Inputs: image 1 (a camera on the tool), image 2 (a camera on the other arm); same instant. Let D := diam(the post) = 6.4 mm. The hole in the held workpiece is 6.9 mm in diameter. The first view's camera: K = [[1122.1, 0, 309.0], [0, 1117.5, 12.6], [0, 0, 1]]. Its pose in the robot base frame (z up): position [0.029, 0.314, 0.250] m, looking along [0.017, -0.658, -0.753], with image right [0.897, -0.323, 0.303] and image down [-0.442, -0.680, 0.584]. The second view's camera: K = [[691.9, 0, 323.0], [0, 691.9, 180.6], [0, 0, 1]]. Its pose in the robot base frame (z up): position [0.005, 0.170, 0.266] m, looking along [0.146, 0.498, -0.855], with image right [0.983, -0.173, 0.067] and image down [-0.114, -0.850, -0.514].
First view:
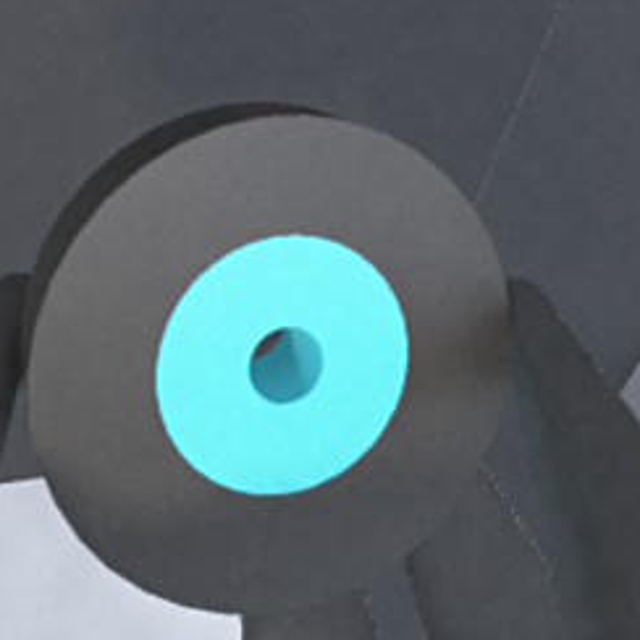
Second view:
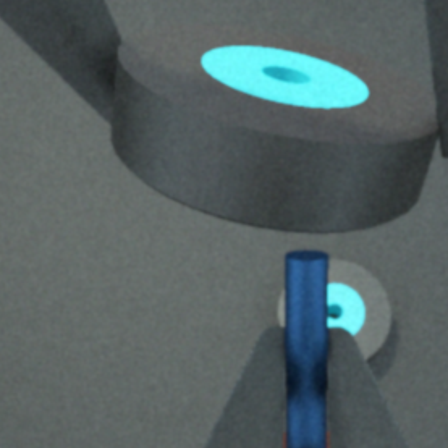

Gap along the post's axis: 15 mm
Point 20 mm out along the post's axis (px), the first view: (304, 315)
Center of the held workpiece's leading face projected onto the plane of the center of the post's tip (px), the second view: (270, 254)
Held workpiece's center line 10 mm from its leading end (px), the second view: (283, 88)
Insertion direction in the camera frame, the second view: [-0.01, 0.99, 0.16]
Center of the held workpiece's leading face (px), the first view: (250, 324)
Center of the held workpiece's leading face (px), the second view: (270, 154)
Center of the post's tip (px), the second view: (306, 255)
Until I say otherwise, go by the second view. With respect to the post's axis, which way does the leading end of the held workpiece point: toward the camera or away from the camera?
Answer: Away
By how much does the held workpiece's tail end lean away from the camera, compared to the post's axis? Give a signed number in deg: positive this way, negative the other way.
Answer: -17.1
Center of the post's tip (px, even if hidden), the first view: (299, 301)
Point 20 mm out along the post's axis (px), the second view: (307, 116)
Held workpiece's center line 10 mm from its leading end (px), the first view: (279, 357)
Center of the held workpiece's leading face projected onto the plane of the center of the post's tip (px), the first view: (252, 312)
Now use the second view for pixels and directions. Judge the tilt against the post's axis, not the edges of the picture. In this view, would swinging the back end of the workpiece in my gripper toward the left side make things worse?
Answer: No
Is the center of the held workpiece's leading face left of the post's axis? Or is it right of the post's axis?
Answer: Left
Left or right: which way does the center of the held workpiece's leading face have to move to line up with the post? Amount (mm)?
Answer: Right, 5 mm
